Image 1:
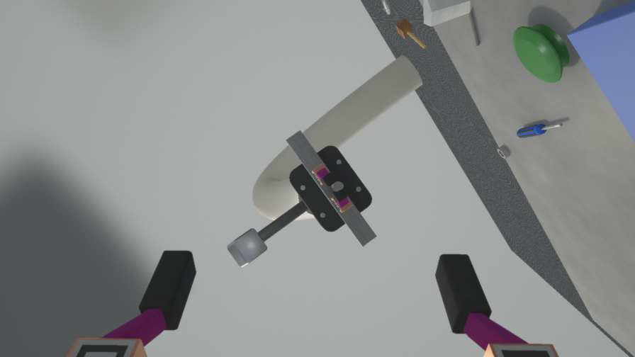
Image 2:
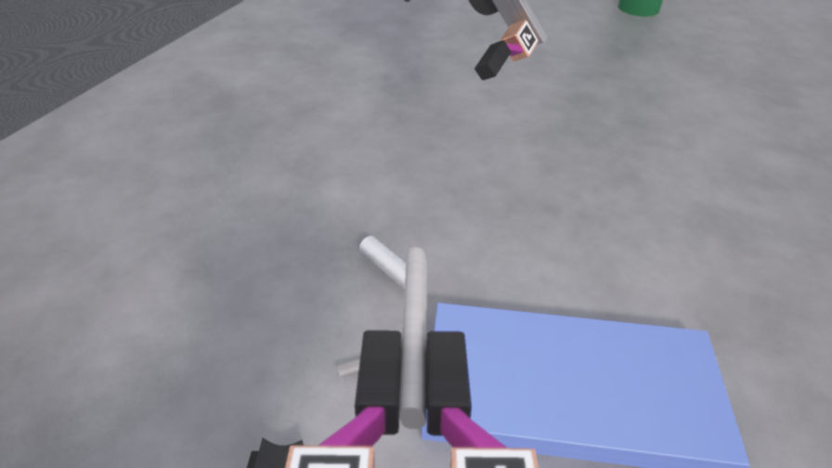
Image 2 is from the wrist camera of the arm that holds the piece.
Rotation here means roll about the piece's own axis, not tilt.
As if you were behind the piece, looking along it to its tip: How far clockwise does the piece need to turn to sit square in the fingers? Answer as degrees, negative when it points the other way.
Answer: 10
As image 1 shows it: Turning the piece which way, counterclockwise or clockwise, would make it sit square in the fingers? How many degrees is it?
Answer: counterclockwise, 10°
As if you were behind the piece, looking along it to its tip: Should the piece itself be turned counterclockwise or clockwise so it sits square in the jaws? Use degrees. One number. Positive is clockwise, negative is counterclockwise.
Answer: 10
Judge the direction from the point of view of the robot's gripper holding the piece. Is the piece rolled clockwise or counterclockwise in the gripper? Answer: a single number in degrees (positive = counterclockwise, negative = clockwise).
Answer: 10
